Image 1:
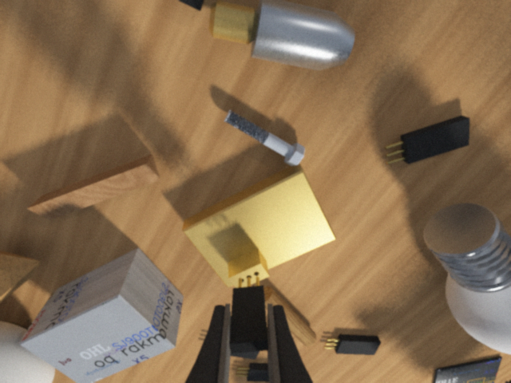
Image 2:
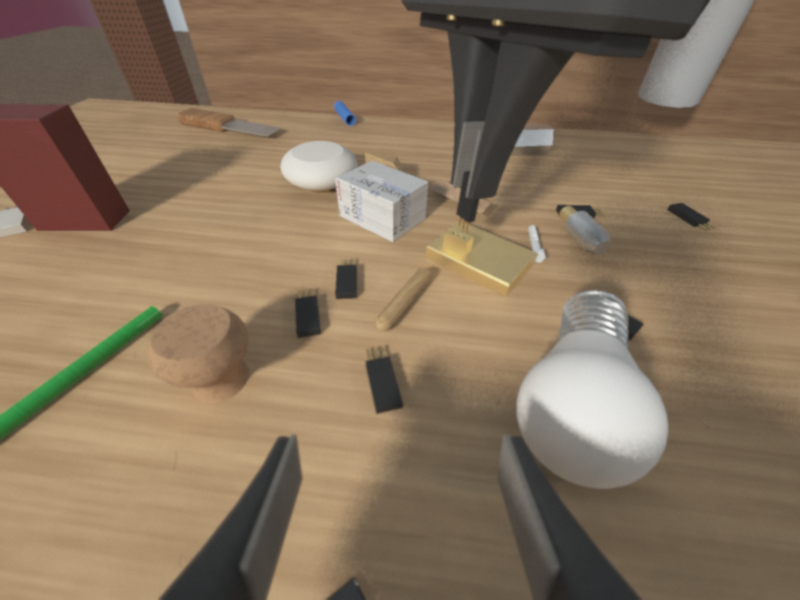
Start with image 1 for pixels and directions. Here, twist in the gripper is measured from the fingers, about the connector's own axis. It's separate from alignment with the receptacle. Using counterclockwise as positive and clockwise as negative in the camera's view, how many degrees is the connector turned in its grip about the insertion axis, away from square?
+6.3°
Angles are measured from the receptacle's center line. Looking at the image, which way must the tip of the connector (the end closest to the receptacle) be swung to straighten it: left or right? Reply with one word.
left
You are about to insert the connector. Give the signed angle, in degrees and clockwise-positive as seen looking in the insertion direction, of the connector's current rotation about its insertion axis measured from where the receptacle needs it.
+21.8°
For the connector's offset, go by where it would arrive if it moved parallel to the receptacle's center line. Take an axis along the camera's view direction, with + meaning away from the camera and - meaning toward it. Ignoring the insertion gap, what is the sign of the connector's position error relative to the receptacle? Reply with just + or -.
-
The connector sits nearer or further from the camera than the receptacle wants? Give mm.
Nearer, 2.2 mm.
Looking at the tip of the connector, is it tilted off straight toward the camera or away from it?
Away
